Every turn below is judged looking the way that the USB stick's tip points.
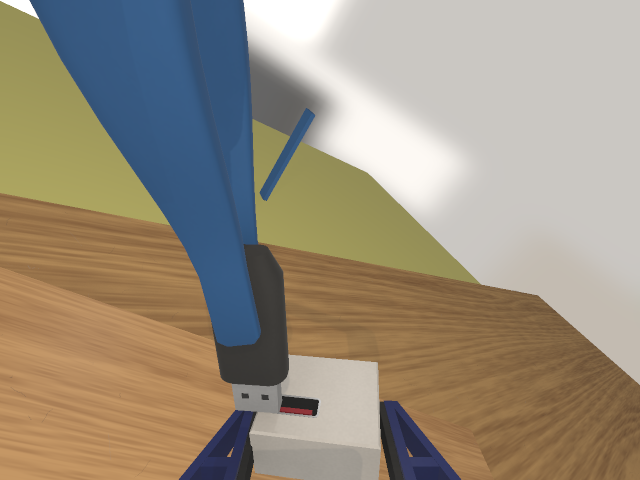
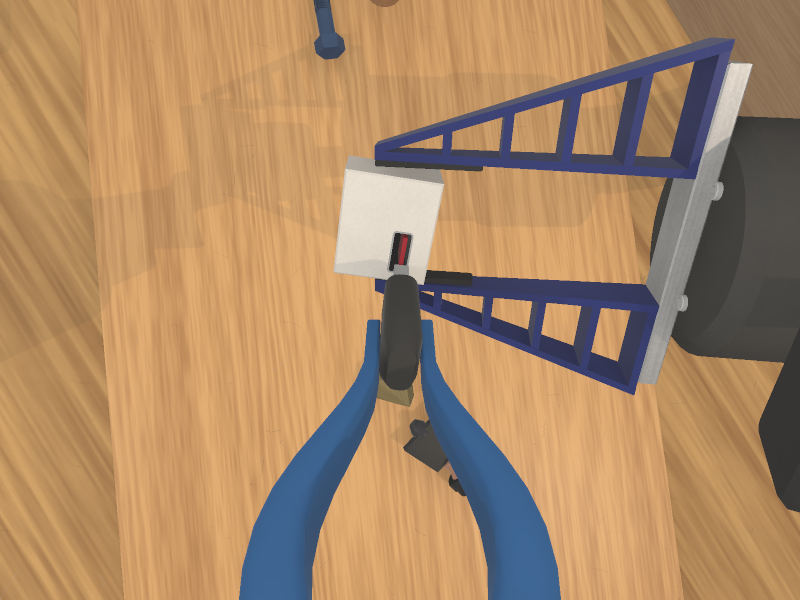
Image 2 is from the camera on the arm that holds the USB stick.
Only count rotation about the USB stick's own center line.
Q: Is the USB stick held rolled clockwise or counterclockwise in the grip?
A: clockwise

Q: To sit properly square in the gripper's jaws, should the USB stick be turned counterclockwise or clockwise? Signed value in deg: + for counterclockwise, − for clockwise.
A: +7
